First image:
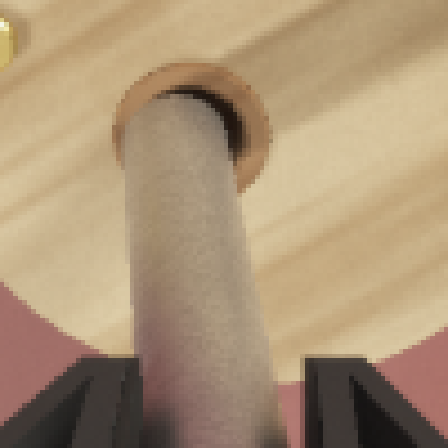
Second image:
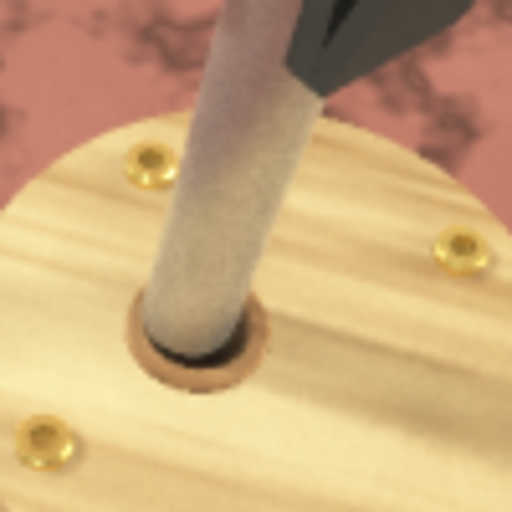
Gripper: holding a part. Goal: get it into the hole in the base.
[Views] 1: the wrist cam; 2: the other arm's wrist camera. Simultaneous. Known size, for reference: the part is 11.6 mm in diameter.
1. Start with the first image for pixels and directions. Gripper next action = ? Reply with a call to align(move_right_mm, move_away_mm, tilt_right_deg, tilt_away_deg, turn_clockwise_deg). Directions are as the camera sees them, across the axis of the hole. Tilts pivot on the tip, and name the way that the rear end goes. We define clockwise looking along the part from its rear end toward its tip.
align(1.7, -0.3, -6, 1, 0)
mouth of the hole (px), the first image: (191,140)
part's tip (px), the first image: (174,143)
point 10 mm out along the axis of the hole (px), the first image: (186,176)
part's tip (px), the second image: (188,312)
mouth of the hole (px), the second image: (198,325)
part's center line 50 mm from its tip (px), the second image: (278,44)
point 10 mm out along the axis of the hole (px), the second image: (206,278)
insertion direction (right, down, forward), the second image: [-0.04, 0.46, 0.89]
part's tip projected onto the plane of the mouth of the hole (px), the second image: (188,315)
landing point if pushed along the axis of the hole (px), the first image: (175,140)
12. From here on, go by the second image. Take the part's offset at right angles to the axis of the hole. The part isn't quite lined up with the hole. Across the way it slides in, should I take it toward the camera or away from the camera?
toward
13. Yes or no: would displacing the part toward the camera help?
Yes
